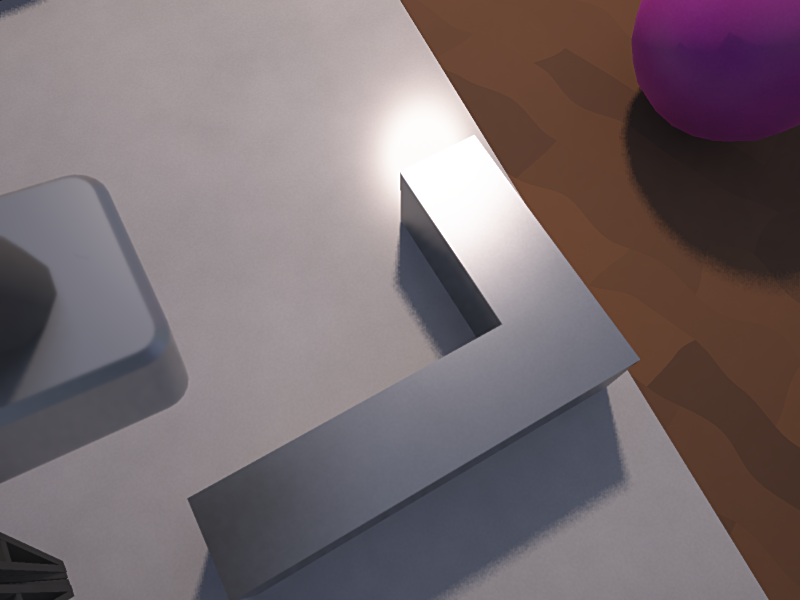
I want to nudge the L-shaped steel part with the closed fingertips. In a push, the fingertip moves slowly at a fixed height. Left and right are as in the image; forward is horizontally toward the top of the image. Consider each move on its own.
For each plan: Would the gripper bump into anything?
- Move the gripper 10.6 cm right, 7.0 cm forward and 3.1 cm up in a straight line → Yes.
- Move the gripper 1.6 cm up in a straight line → No.
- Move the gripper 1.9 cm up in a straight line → No.
